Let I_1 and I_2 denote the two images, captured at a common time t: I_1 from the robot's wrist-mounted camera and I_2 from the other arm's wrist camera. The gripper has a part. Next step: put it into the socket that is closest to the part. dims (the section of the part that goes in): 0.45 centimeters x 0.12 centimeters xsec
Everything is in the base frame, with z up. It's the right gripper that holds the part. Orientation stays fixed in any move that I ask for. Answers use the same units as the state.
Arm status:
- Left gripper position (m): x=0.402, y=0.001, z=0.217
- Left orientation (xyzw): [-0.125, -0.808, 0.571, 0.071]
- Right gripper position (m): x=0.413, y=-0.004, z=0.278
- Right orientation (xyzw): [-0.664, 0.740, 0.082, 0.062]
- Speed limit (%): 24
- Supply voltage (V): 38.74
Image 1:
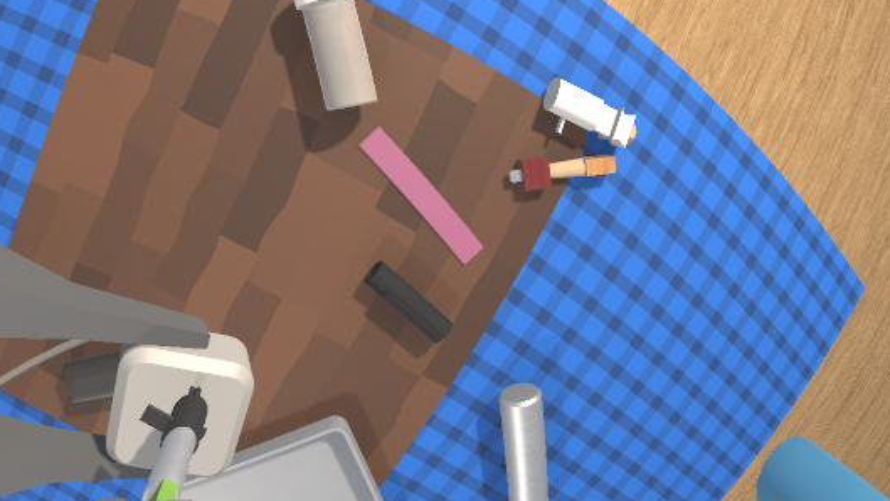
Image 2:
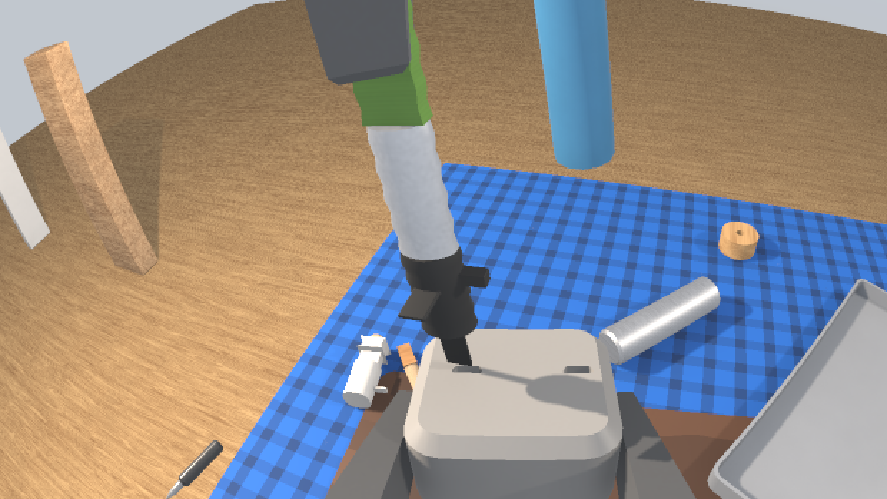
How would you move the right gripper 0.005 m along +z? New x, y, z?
x=0.413, y=-0.004, z=0.283
